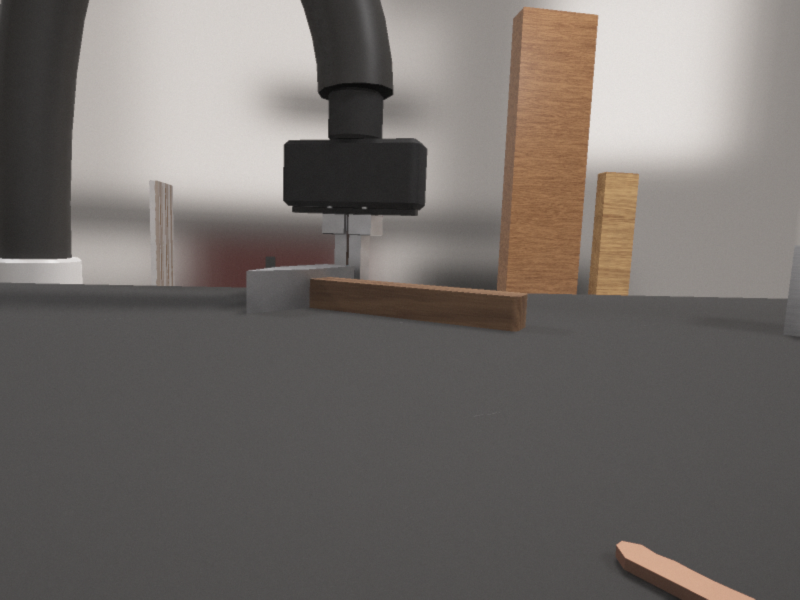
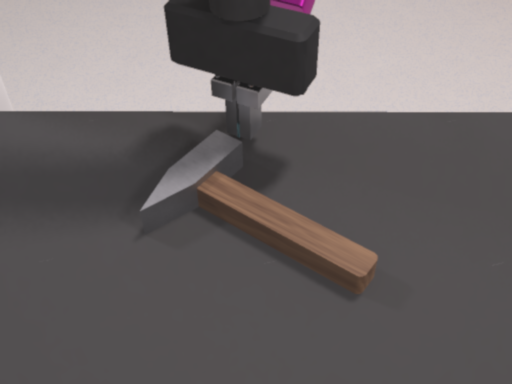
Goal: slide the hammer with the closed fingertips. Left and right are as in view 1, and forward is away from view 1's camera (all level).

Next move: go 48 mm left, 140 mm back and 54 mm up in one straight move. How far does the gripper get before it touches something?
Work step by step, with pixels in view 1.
Path of the gripper's tip: [351, 281] to [265, 219]
Height above the table: 13 mm to 67 mm
After 19 mm, a finger hits the hammer at [326, 264].
Answer: About 19 mm
